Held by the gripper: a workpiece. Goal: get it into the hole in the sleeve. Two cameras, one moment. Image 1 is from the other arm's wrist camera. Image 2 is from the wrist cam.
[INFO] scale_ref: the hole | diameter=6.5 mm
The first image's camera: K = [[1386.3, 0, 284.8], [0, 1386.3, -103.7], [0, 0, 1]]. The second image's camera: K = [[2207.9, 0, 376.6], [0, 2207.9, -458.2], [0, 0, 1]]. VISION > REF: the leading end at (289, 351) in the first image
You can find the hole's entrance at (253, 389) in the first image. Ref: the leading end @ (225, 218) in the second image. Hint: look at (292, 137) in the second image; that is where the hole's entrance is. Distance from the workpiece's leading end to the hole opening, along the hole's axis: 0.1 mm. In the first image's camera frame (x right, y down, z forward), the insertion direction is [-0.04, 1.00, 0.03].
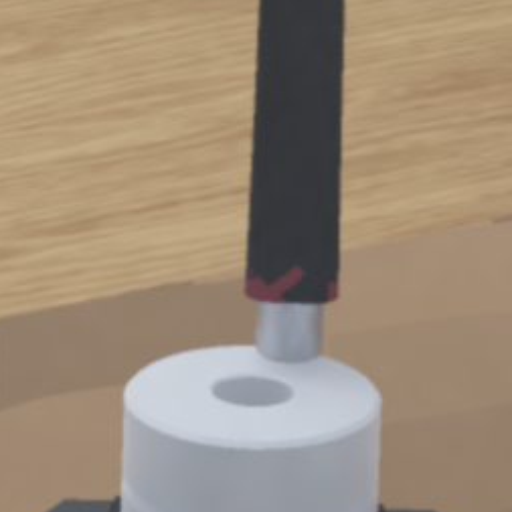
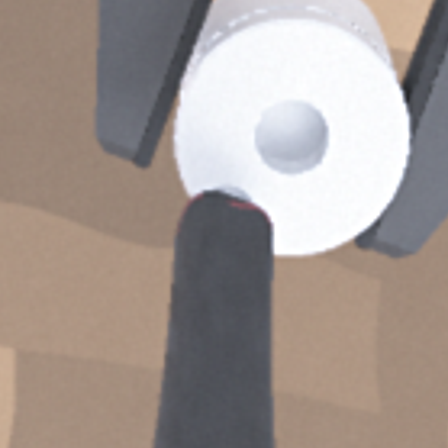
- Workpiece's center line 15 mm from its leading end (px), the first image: (295, 175)
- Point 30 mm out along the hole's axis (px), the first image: (266, 10)
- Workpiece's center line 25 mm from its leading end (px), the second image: (221, 306)
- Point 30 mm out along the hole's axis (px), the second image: (298, 231)
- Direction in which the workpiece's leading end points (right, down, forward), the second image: [-0.05, 0.04, 1.00]
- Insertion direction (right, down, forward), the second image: [-0.05, 0.04, 1.00]
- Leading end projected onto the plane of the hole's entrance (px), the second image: (225, 217)
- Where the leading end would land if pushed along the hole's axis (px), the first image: (289, 353)
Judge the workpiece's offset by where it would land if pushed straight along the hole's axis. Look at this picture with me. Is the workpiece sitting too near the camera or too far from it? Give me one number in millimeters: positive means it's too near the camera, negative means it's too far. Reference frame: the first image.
-8 mm
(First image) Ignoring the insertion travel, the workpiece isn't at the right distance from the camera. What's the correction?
Bring it closer to the camera.
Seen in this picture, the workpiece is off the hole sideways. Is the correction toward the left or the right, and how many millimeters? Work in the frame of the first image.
Toward the left, 3 mm
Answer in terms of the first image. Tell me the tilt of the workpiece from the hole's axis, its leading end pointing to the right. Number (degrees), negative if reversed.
0
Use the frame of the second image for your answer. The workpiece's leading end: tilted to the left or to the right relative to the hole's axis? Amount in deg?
0 degrees
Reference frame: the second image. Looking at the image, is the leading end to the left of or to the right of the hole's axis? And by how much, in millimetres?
Left, 6 mm
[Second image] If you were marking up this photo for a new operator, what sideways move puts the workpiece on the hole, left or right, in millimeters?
Right, 6 mm
